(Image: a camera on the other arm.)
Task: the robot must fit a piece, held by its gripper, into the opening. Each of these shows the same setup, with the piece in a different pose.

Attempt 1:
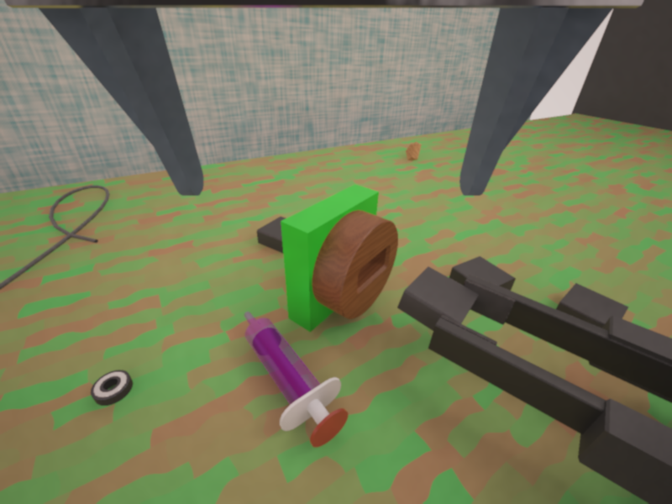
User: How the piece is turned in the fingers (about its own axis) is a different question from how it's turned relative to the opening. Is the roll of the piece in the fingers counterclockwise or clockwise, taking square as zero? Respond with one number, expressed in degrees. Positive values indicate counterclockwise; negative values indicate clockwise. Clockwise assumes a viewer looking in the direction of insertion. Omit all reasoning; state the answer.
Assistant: -5
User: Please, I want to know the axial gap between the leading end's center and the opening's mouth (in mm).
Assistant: 27.7 mm

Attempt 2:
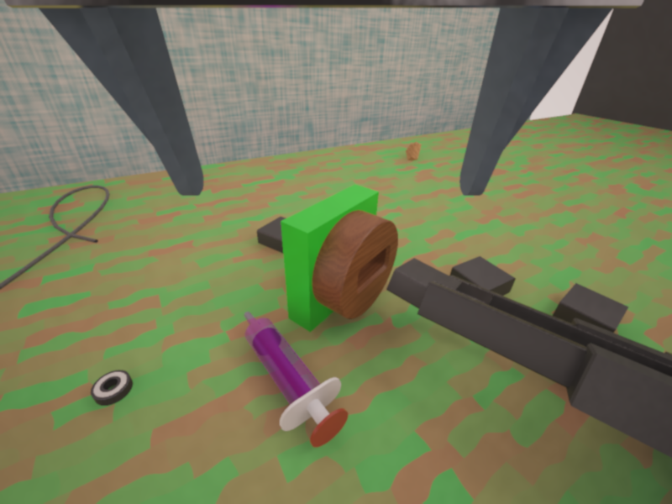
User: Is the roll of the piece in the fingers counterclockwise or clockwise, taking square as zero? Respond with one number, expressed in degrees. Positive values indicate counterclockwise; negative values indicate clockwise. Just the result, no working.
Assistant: 10
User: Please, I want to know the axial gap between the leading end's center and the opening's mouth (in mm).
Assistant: 16.0 mm

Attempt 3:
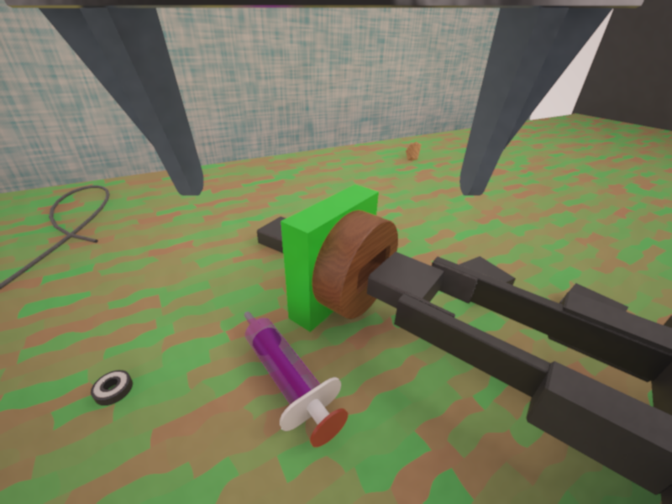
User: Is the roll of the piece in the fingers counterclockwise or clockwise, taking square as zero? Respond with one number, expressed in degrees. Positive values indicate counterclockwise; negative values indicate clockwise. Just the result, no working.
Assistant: 0
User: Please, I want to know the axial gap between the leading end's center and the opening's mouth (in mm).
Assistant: 5.8 mm

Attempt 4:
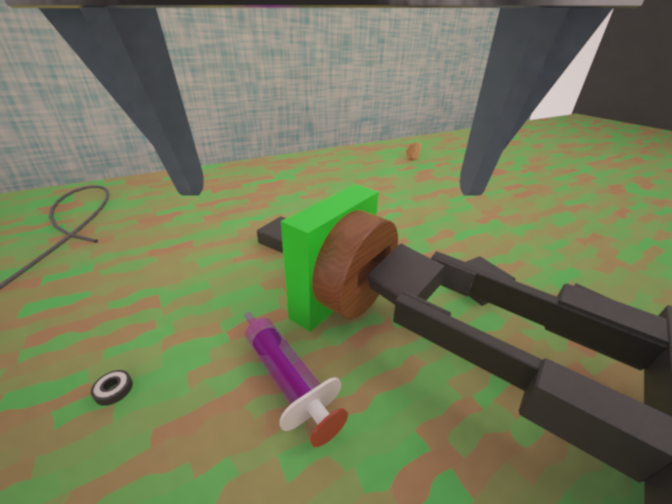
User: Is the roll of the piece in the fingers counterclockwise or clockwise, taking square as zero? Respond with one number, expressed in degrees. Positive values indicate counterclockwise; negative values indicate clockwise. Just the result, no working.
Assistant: 16
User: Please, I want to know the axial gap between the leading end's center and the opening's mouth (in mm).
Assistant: 3.5 mm

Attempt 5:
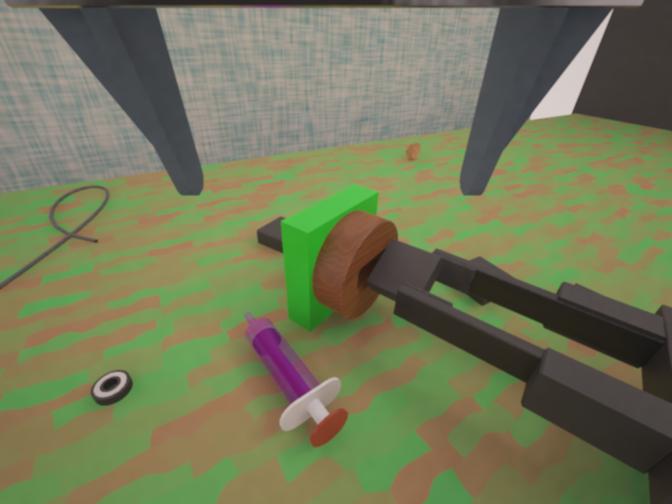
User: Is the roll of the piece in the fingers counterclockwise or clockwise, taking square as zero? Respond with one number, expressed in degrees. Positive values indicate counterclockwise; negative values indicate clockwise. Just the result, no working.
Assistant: 31
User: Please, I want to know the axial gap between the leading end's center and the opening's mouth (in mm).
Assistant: 2.2 mm

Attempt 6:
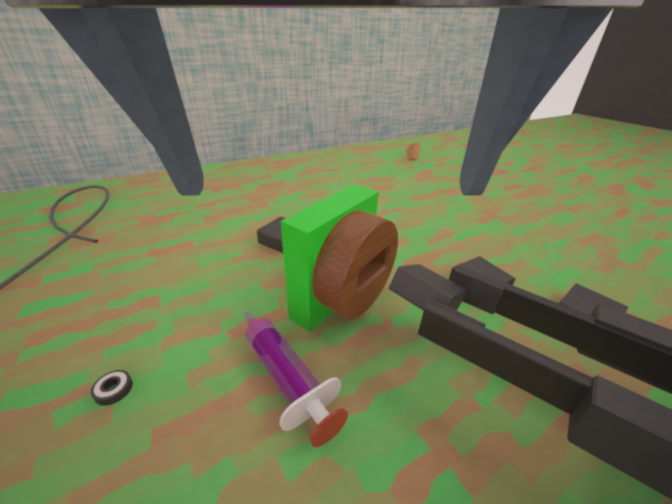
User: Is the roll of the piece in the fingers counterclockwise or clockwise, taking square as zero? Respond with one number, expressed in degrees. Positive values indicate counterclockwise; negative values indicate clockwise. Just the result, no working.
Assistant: -21
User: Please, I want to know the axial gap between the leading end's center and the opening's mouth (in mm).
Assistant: 20.3 mm

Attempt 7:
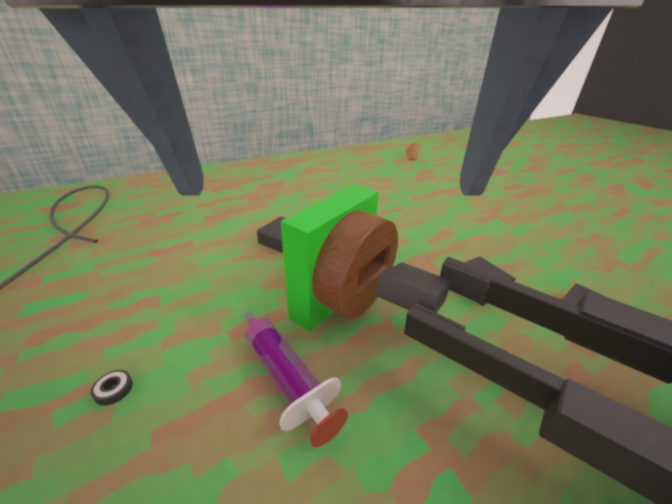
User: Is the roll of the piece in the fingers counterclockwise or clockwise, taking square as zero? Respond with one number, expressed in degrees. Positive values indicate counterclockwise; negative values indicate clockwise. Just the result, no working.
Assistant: -27
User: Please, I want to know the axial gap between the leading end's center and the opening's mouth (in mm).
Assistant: 12.6 mm

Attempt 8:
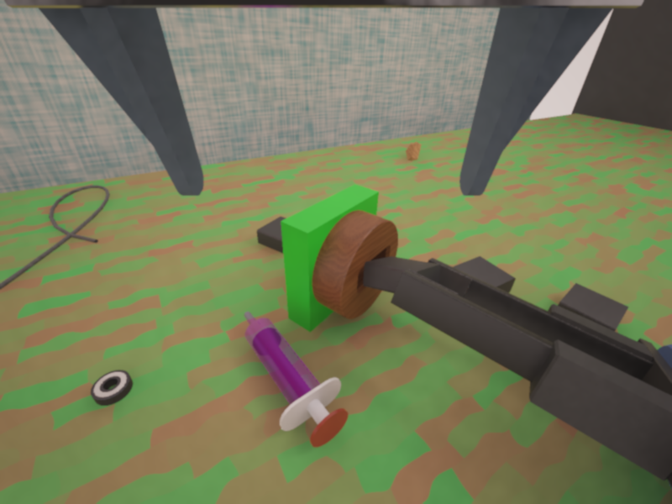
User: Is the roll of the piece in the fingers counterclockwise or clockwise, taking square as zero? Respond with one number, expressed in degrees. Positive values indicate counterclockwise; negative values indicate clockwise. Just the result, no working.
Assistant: -1
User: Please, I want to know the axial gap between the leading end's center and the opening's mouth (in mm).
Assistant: 3.3 mm
